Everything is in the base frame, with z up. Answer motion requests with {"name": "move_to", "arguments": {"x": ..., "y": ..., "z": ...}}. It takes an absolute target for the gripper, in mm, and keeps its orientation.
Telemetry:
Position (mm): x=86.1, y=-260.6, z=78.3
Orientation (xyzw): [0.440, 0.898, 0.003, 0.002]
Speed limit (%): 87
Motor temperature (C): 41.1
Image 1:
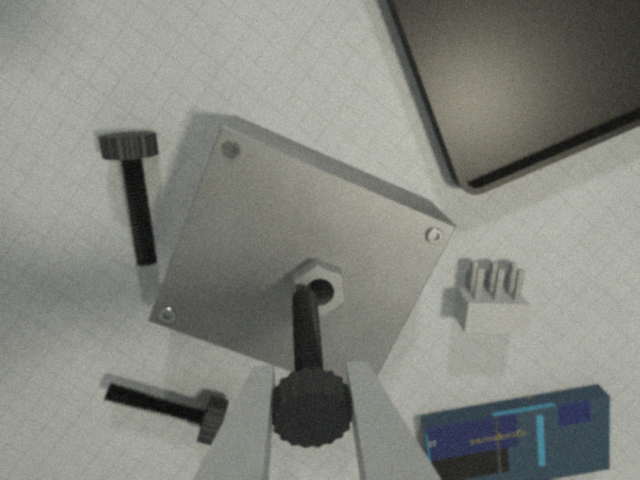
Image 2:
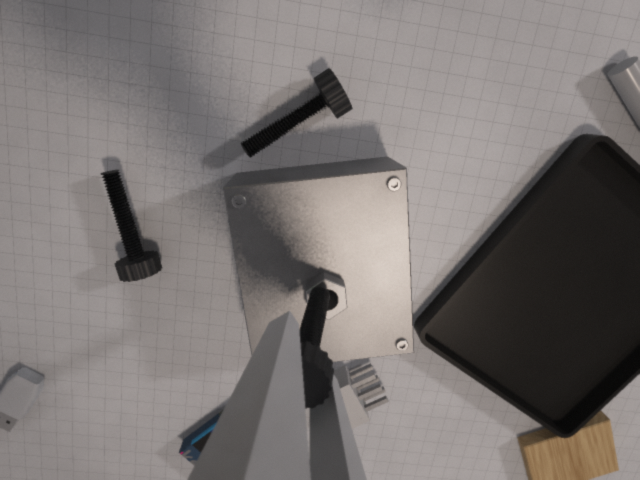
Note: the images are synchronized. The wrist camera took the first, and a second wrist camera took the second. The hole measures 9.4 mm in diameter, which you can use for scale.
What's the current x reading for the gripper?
86.1
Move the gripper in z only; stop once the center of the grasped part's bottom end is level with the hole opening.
{"name": "move_to", "arguments": {"x": 86.1, "y": -260.6, "z": 74.9}}
